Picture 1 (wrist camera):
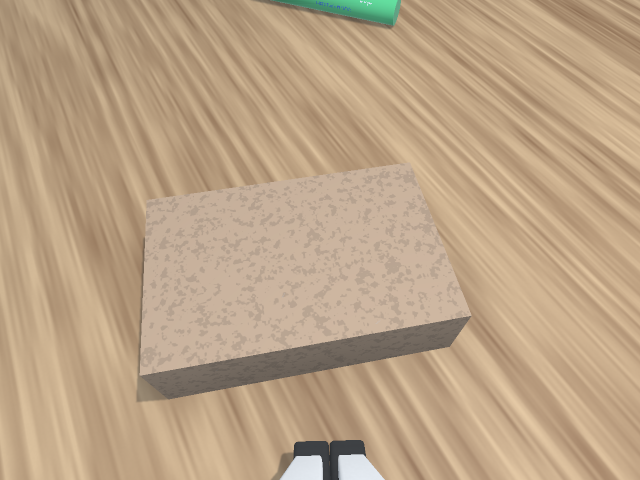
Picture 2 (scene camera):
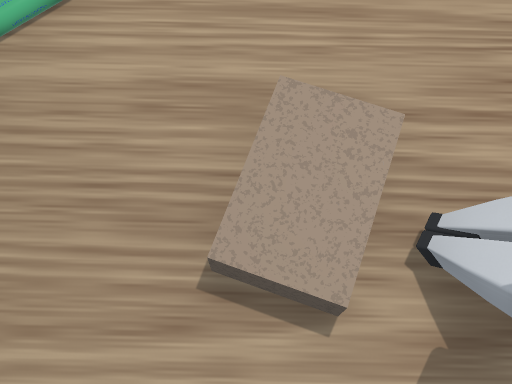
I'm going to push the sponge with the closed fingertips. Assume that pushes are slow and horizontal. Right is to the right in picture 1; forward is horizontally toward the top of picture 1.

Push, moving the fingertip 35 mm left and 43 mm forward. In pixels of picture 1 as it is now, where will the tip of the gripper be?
[225, 325]

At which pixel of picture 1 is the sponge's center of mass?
[297, 272]

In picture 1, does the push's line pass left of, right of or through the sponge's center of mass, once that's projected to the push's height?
Left of it

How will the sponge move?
It slides, and turns clockwise by about 25° (seen from above).
